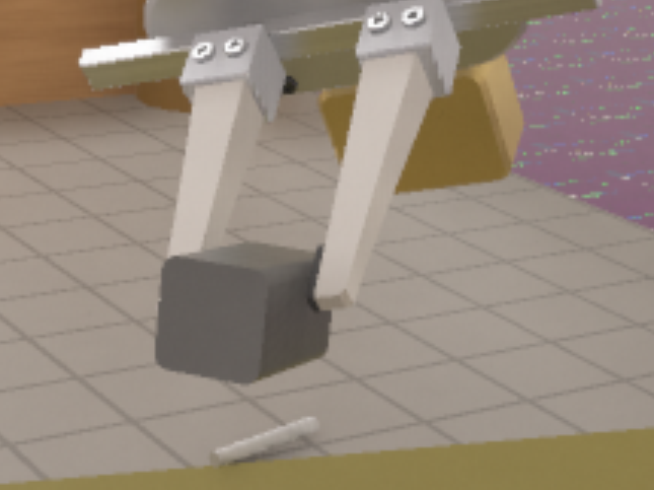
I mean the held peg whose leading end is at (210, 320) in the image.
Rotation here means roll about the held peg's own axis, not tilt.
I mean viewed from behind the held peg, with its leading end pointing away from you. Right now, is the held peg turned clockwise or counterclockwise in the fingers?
counterclockwise
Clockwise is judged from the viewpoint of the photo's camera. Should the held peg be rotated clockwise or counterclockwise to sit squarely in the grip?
counterclockwise
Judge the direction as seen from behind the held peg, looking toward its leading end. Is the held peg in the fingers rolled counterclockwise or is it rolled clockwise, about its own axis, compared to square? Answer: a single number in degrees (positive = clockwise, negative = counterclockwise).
-15
